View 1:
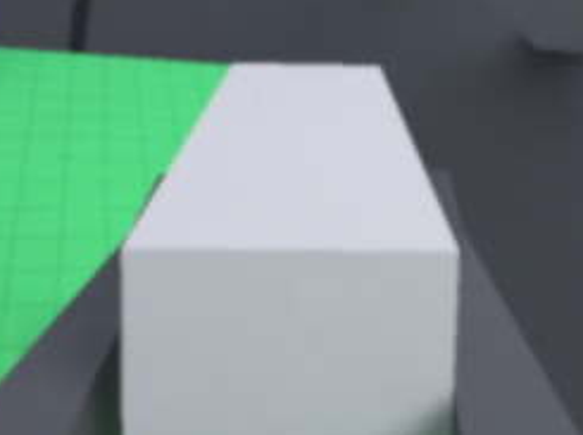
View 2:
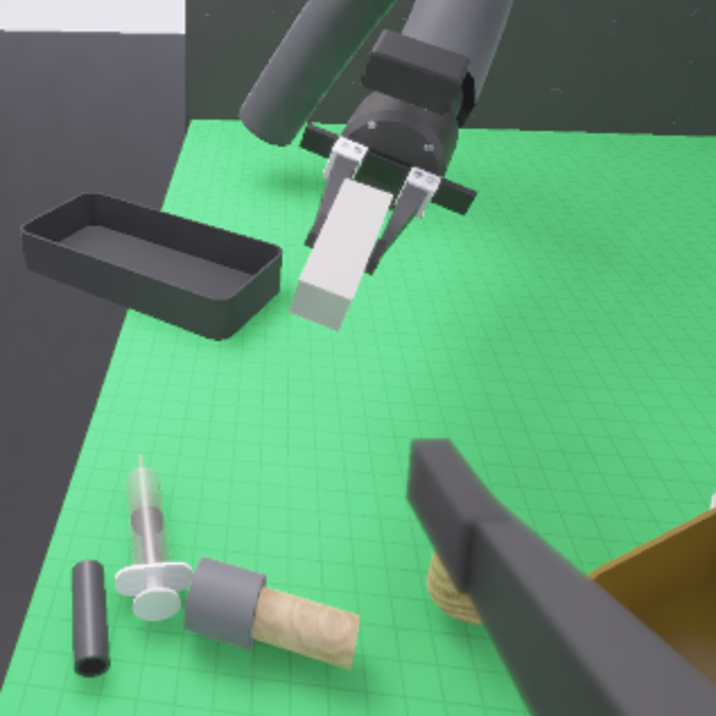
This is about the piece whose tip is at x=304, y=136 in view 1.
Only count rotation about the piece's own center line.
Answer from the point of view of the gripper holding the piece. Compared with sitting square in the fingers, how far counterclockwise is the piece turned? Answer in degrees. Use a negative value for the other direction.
-2
